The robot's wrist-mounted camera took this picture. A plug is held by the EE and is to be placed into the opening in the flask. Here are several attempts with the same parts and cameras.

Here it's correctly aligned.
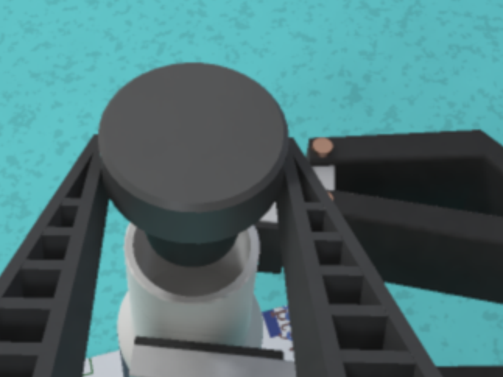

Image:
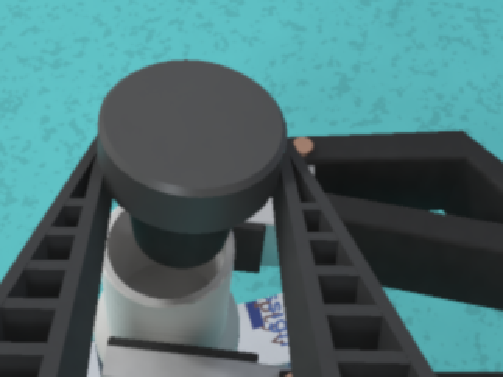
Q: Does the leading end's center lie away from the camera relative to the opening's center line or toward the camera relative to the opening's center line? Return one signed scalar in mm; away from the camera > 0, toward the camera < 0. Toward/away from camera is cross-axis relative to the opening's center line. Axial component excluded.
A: 0

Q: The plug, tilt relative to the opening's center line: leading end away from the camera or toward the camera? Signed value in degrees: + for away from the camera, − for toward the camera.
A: -6

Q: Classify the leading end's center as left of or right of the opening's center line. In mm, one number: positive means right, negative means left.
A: 3
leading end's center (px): (180,229)
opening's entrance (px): (166,244)
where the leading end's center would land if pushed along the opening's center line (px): (179,243)
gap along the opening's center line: 6 mm

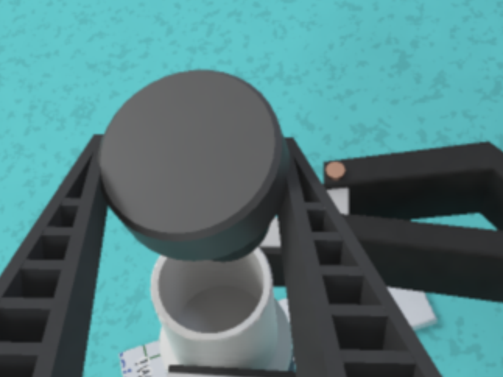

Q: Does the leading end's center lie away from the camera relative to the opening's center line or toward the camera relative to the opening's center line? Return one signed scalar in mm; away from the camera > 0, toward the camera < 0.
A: 1

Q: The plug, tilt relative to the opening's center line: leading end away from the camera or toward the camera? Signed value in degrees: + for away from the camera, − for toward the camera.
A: 3

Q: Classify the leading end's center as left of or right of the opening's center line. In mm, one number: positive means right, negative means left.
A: 6
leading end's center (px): (225,217)
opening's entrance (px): (210,281)
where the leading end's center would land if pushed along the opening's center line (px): (236,274)
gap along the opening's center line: 26 mm

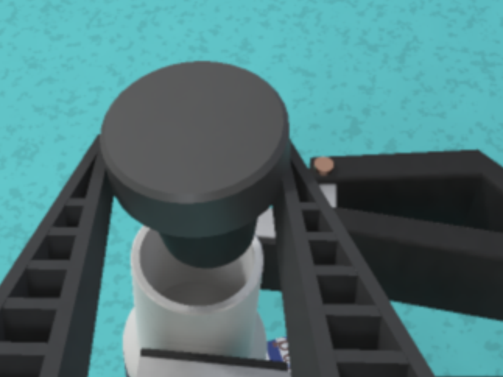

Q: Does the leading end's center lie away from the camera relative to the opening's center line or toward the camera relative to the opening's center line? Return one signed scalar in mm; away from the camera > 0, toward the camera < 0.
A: -1

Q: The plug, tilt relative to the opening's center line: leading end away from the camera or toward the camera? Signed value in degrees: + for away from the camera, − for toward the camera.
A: 0

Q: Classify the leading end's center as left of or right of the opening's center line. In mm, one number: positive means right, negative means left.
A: 2
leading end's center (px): (208,228)
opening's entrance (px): (196,255)
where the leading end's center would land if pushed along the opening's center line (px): (207,261)
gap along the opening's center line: 11 mm

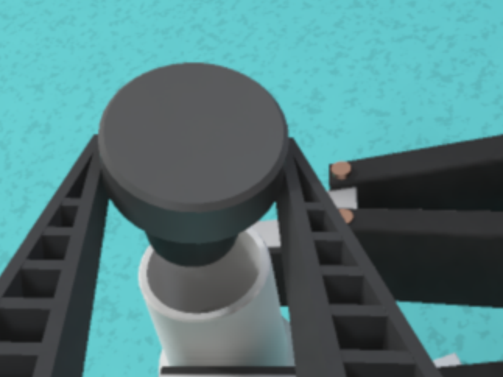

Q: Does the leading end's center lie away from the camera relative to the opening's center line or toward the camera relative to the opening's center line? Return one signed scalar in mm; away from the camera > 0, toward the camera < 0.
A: 0

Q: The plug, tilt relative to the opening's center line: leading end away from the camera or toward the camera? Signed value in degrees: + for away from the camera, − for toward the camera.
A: 12

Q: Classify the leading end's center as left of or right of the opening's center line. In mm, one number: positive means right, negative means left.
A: 0
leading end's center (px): (191,226)
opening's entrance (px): (203,264)
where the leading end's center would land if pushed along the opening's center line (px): (202,263)
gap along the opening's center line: 12 mm

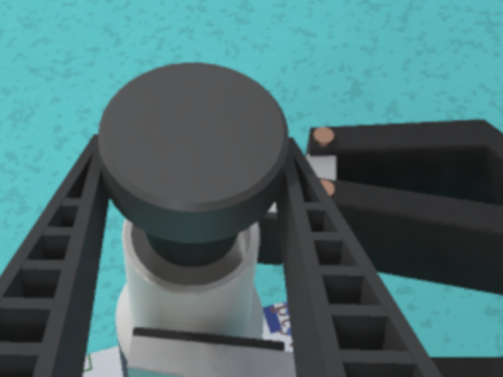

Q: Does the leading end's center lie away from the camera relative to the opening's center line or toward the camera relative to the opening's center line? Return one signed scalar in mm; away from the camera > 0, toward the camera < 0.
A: 0

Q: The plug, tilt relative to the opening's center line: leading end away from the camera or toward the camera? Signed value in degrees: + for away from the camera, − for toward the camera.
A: 0

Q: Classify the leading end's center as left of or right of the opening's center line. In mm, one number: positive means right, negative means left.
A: 0
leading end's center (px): (191,226)
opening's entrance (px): (190,232)
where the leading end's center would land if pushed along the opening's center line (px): (191,233)
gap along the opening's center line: 3 mm

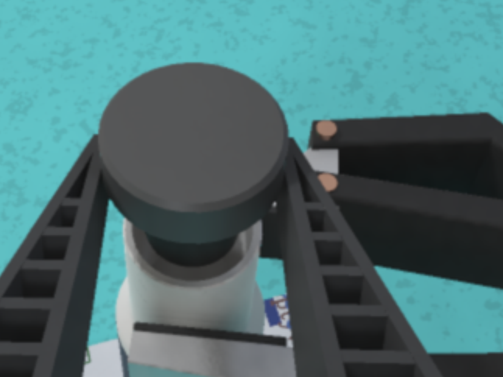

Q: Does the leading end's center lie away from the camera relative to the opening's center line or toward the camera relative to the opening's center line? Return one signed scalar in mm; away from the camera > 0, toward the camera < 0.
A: 0

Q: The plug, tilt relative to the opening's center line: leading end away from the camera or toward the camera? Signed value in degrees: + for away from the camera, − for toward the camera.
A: -1

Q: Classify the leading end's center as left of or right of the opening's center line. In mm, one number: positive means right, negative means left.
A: 0
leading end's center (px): (191,226)
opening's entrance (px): (192,226)
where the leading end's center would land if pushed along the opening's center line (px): (191,226)
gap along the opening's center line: 0 mm

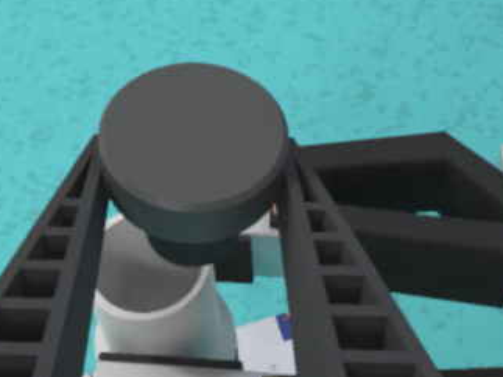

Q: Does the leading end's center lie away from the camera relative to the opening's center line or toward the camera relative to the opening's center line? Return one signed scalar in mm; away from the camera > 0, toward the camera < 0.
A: -2

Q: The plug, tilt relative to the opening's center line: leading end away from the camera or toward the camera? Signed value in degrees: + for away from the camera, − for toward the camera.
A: 1

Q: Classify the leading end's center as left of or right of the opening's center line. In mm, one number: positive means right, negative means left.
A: 10
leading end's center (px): (191,226)
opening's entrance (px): (146,260)
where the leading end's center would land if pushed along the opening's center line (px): (196,257)
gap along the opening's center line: 12 mm
